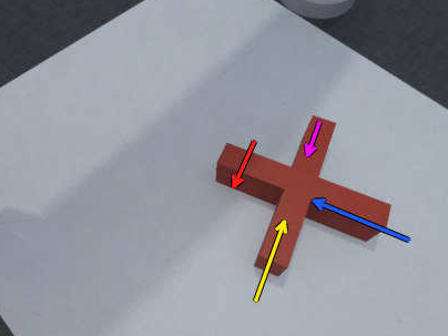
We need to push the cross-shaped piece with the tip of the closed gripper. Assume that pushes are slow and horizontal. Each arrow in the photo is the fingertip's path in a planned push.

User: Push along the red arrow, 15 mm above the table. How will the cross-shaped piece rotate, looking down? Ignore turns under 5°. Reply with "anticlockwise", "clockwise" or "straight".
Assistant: anticlockwise

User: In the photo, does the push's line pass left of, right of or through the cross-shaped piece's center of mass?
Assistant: Left of it

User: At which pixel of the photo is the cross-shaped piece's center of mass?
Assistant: [296, 192]

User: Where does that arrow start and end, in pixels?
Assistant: From [254, 142] to [234, 186]
